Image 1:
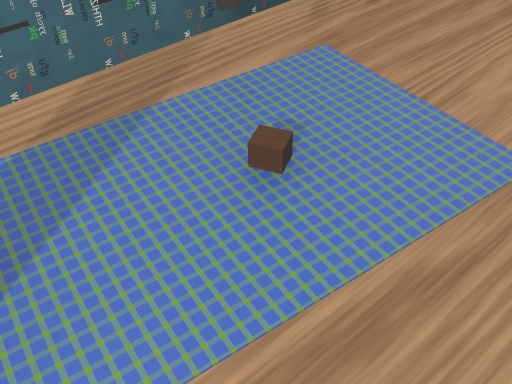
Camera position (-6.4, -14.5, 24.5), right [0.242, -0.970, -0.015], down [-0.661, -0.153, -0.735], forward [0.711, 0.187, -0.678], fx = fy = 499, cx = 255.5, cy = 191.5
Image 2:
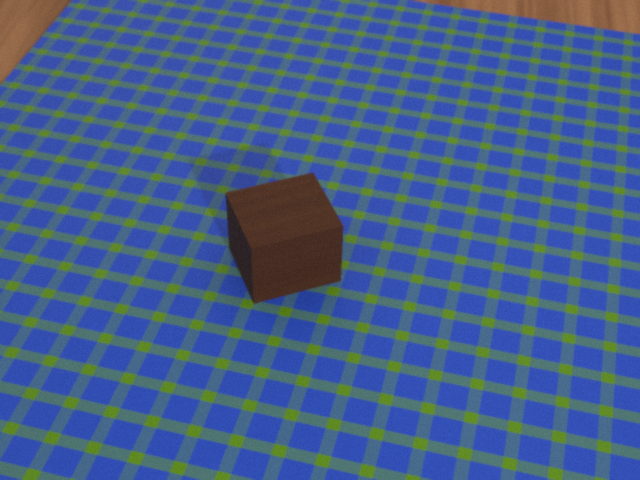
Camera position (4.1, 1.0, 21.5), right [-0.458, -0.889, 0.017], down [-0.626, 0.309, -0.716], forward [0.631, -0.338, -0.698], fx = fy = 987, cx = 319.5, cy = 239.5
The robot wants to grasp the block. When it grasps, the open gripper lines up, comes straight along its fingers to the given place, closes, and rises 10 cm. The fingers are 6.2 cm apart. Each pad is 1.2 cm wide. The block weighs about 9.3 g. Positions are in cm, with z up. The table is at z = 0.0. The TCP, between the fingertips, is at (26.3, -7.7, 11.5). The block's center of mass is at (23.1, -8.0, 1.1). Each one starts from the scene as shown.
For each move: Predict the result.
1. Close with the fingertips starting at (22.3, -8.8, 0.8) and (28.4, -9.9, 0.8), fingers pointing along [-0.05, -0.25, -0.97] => A finger hits the block on the way in.
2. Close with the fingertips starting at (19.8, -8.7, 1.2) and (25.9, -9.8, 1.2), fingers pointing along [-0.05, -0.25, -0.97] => It's held firmly, and lifts cleanly.
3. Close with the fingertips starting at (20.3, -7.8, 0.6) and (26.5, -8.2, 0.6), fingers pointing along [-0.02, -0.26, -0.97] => It's held firmly, and lifts cleanly.
